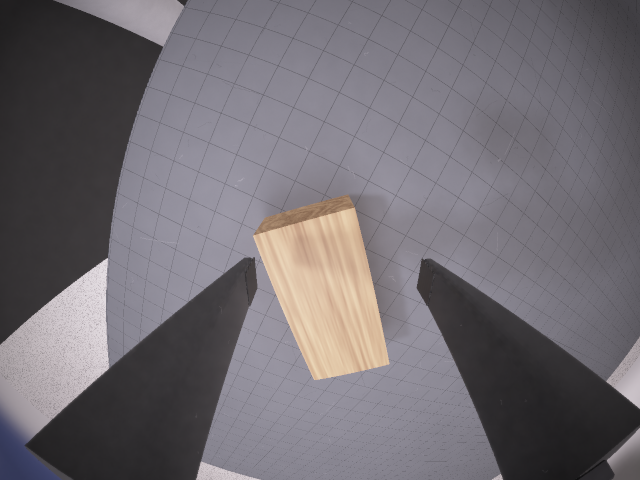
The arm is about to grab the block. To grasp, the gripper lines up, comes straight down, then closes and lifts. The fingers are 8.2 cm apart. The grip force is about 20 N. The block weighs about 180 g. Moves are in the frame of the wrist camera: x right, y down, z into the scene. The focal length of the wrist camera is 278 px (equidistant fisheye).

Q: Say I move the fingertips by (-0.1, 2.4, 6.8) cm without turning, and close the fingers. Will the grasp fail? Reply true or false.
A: false
